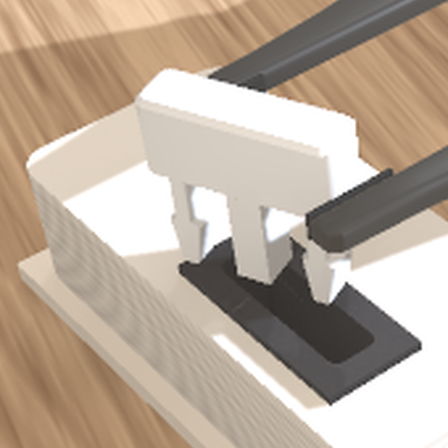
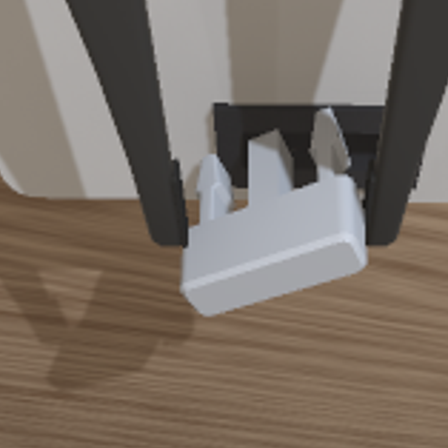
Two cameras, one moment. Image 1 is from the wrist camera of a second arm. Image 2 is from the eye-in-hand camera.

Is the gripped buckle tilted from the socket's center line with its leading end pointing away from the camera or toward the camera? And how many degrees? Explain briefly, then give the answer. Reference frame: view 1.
If it were straight, the gripped buckle would be seen about 49° from end-on
It's seen about 49° from end-on
Its rear end leans 49 - 49 = 0°
Answer: 0 deg

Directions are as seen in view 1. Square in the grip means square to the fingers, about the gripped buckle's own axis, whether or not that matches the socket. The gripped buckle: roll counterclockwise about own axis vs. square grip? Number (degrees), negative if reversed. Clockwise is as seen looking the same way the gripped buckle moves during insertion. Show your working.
Across its leading end, its midline runs from [194, 245] to [339, 290]
Square in the fingers, that would run from [217, 227] to [316, 310]
So it's rolled about 24° counterclockwise
Answer: 24

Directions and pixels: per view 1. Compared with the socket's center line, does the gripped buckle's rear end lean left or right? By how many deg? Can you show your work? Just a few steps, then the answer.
Leading end at [265, 267]
30 mm back along its center line: [245, 124]
If it were straight, that would be at [243, 122]
The difference has a component of 1.3 px right
At about 6.44 px/mm, that's 1.3 / 6.44 = 0.2 mm
Its rear end leans asin(0.2 / 30) = 0° that way
Answer: 0 deg

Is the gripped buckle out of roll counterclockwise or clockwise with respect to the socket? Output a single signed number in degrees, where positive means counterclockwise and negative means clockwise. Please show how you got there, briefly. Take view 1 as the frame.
Across its leading end, its midline runs from [194, 245] to [339, 290]
Matched to the socket, that would run from [217, 227] to [316, 310]
So it's rolled about 24° counterclockwise
Answer: 24

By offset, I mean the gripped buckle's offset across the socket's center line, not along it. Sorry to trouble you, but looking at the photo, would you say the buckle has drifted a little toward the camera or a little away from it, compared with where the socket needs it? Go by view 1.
away

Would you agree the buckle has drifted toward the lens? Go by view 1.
No
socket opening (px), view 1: [295, 302]
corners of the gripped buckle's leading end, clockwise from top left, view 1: [205, 232], [350, 276], [329, 304], [182, 259]
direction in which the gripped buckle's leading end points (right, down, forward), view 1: [0.04, 0.69, 0.72]
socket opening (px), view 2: [320, 152]
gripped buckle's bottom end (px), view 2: [271, 148]
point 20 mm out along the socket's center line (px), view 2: [321, 229]
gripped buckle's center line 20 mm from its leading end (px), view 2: [270, 225]
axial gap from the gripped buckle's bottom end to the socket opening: 0.4 mm
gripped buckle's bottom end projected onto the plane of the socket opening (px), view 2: [271, 146]
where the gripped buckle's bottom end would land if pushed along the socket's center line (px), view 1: [266, 269]
